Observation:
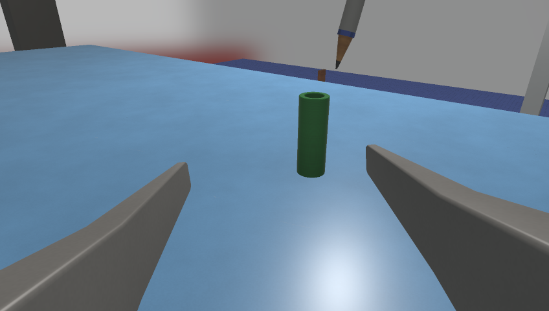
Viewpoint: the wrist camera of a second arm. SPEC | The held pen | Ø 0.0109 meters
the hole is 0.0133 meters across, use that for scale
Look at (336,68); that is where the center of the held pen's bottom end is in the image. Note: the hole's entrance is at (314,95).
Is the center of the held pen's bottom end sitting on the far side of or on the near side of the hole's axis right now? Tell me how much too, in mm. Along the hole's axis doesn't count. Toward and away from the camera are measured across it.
Can't tell exactly from this view: somewhere between 3.0 mm to the far side and 15.0 mm to the far side. I'd look again from closer, or from another side.

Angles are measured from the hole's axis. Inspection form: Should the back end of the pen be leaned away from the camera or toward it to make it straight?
The back end should be leaned 6.7° toward the camera.

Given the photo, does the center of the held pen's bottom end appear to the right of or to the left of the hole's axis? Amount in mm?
right, 13.1 mm

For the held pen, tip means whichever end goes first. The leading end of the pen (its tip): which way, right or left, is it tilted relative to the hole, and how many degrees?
Left, 12.2°

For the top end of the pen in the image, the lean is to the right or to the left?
right

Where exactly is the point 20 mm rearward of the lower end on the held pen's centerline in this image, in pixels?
(345,37)

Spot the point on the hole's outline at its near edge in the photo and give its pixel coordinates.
(314,97)

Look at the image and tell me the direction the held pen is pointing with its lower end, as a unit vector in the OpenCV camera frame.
[-0.23, 0.92, 0.33]

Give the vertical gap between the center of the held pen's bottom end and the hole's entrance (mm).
16.7 mm

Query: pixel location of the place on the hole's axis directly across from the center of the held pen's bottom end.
(315,69)

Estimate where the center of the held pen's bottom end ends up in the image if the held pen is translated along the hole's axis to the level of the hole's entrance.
(334,94)

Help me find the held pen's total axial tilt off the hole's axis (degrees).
13.9 degrees
